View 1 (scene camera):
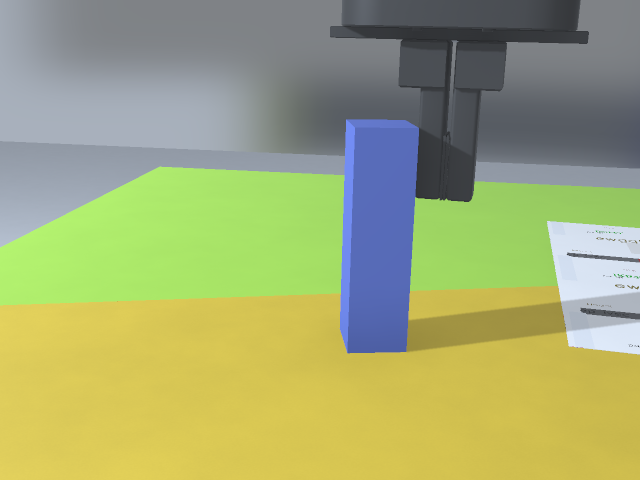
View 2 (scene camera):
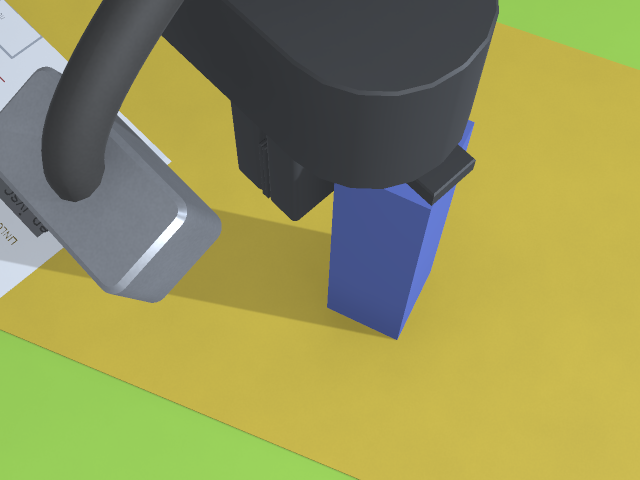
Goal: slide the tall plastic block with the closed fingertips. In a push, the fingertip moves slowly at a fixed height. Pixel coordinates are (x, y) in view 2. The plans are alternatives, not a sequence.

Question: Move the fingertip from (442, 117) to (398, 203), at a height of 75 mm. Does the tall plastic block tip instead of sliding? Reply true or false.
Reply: true

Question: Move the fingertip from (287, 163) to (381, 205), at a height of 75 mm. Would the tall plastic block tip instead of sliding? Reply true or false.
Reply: true
